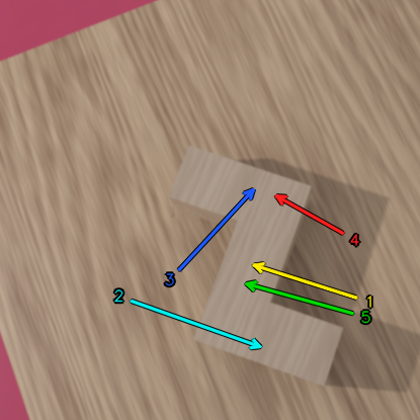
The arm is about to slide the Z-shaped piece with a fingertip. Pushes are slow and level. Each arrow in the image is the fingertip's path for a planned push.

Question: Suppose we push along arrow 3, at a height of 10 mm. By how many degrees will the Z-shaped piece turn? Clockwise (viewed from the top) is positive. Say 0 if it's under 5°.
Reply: 21
